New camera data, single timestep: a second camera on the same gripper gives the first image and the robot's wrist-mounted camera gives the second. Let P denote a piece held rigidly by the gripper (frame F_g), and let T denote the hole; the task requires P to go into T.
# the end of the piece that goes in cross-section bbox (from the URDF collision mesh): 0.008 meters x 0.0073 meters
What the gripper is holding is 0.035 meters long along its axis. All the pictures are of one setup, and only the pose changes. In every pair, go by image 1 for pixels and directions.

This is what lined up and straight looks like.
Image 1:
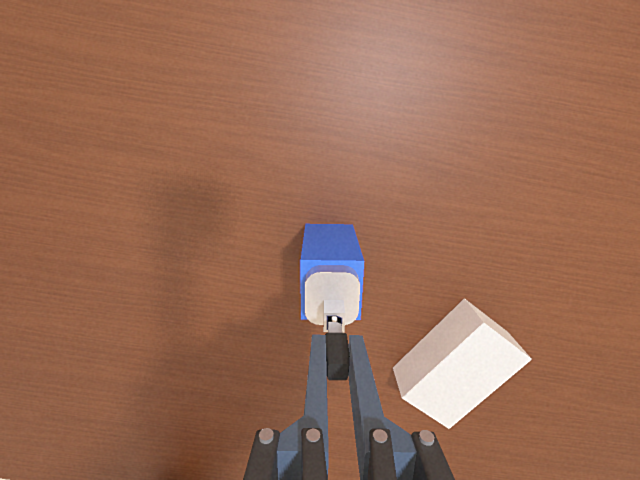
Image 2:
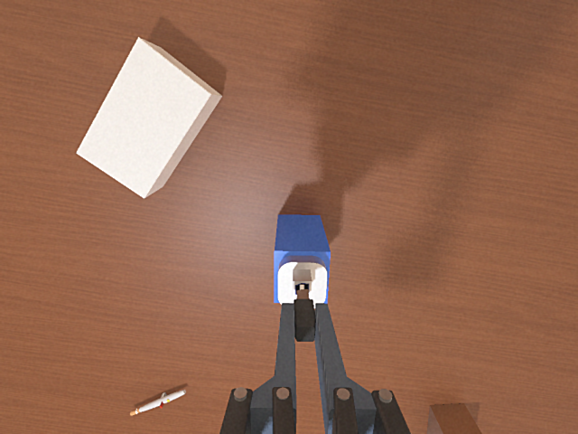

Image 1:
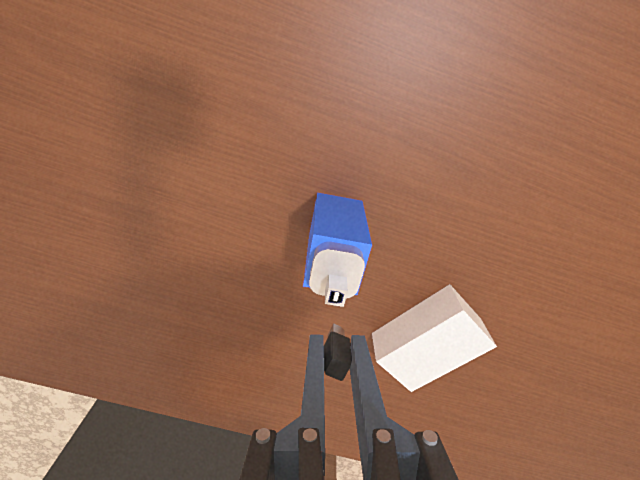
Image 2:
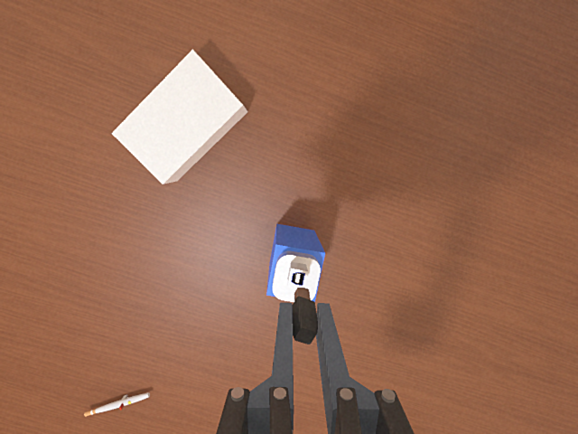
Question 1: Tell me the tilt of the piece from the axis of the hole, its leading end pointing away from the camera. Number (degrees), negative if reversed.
14

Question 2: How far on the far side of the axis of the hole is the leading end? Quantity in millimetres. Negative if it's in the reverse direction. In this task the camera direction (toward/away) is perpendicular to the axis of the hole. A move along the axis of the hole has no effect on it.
2.5
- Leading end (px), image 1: (336, 331)

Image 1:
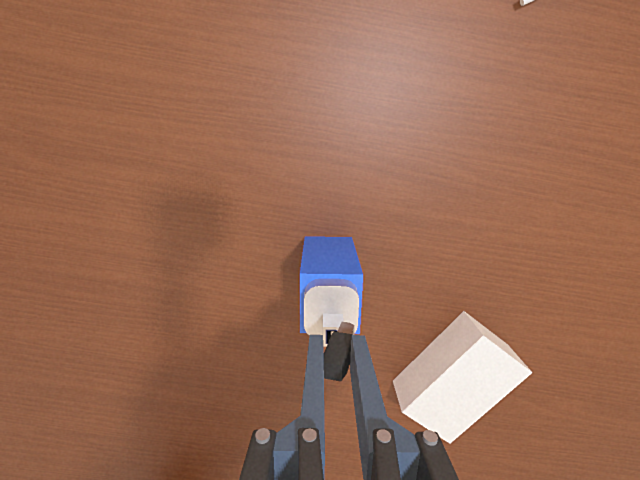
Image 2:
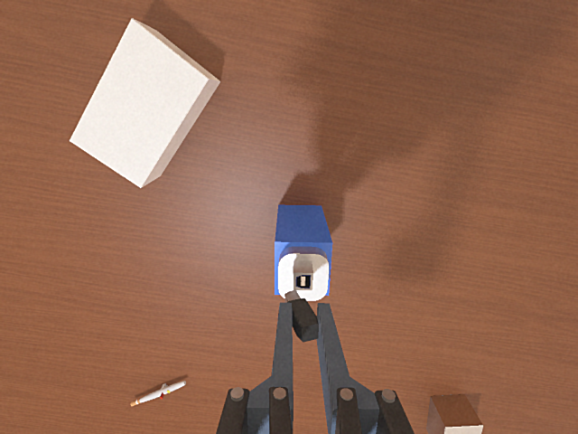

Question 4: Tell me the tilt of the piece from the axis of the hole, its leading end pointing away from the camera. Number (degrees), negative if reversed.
-1

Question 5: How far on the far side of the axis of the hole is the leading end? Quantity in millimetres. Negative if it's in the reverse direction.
-7.1
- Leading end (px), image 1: (348, 328)

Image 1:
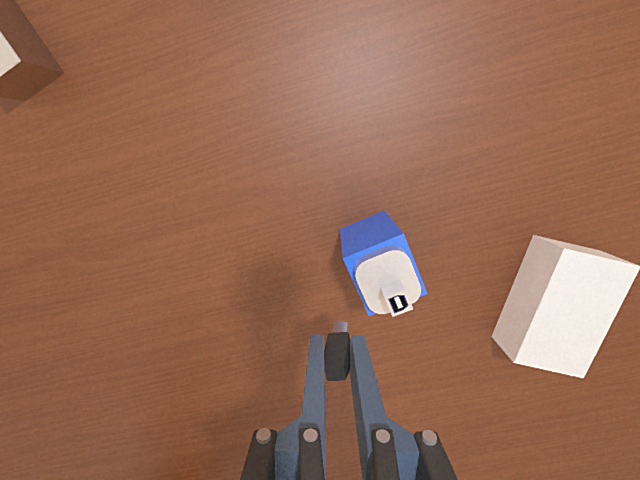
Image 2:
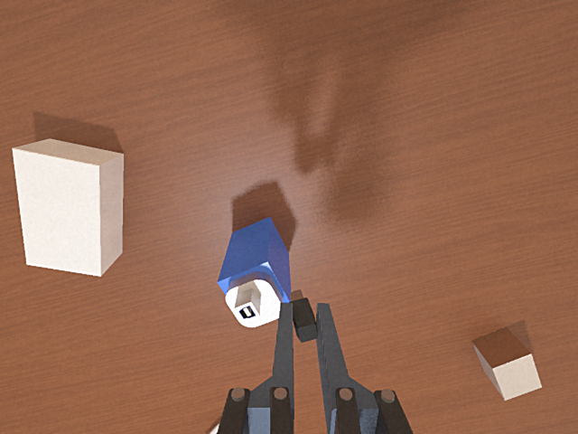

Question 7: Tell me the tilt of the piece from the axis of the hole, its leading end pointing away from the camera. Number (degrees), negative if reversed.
-4

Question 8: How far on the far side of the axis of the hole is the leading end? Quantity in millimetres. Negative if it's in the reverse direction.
6.1
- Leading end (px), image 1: (341, 327)
